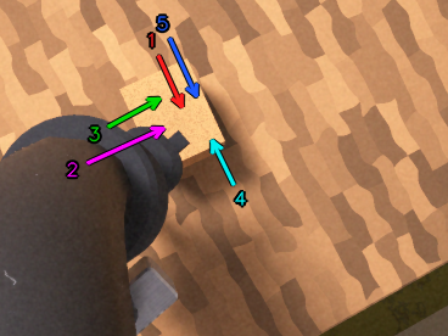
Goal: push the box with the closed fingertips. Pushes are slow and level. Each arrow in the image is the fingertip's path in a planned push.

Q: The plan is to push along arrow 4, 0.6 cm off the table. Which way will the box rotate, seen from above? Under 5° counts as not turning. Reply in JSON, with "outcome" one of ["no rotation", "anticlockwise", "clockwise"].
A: {"outcome": "anticlockwise"}
